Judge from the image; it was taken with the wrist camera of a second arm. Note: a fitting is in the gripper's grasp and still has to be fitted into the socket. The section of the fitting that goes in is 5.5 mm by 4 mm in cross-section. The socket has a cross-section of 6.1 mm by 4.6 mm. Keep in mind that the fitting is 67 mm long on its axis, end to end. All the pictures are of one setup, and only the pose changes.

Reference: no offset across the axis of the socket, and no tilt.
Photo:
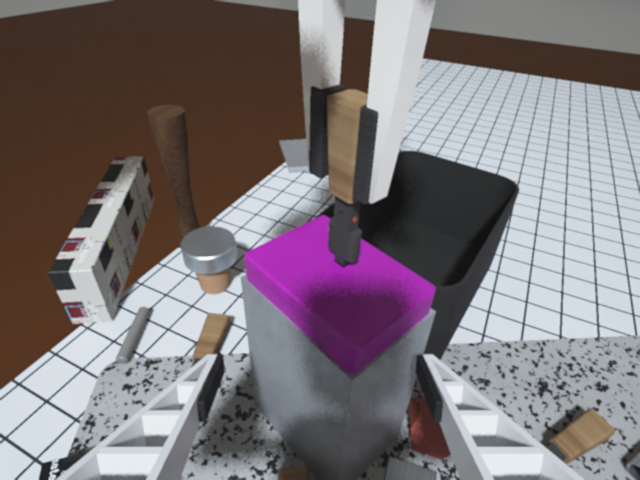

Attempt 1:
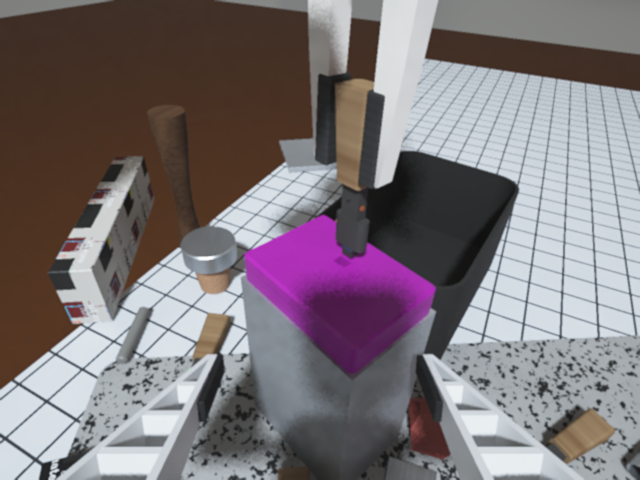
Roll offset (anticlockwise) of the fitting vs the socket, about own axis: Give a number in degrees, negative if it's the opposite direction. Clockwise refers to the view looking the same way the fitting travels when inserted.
0

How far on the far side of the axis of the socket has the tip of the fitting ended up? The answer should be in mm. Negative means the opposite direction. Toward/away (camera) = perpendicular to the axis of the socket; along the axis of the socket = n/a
2.8

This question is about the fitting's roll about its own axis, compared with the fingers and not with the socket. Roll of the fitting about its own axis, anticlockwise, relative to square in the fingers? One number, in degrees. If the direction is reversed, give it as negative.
0
